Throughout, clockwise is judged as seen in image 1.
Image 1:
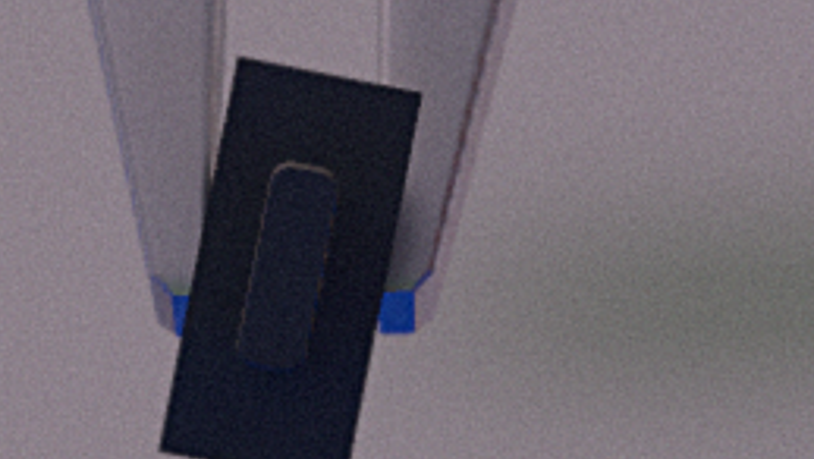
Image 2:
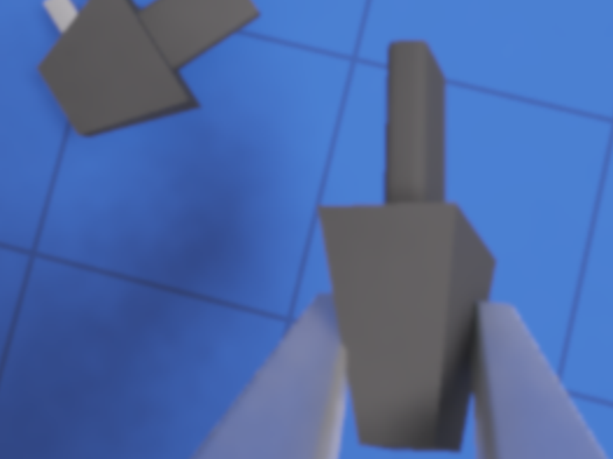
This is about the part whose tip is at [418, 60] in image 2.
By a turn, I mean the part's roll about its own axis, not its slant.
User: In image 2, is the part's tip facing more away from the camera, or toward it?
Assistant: Away
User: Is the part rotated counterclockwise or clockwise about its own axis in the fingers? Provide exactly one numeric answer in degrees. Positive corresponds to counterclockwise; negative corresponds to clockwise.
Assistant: -12
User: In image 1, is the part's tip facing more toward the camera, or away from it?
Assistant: Toward
